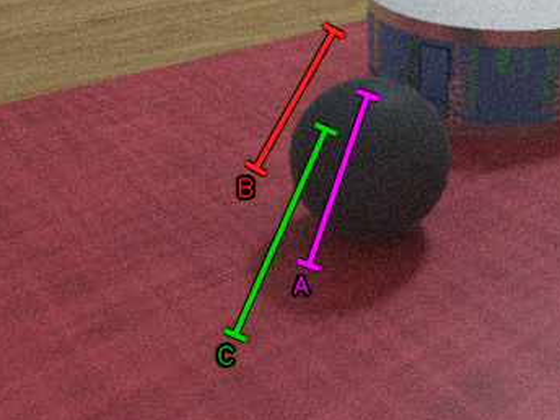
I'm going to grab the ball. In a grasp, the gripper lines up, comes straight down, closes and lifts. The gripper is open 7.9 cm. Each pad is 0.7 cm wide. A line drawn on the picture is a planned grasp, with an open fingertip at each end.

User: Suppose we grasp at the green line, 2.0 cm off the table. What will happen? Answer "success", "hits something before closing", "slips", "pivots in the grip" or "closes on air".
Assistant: hits something before closing
